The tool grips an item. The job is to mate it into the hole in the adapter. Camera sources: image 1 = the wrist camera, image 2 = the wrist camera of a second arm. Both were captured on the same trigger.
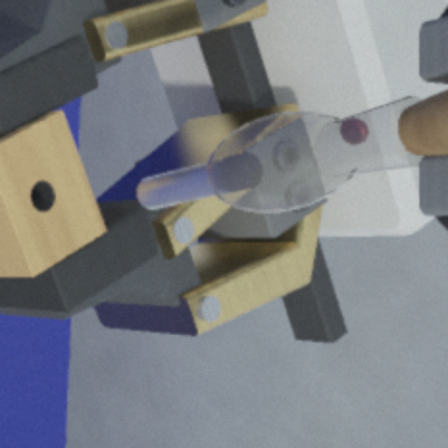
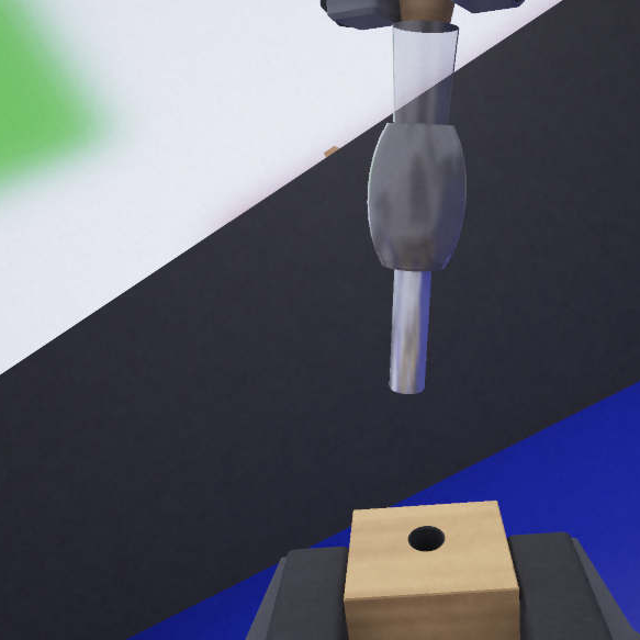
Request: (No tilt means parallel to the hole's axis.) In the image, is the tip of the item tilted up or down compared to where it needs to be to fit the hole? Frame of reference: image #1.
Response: down
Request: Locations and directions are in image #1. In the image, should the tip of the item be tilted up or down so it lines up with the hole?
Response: up
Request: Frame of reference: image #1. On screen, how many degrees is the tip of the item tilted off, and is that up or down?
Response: 5°, down
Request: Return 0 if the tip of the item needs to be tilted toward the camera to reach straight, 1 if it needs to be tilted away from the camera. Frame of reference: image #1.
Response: 0
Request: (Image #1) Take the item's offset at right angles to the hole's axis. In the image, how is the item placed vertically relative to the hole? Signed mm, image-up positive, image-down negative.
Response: -1 mm
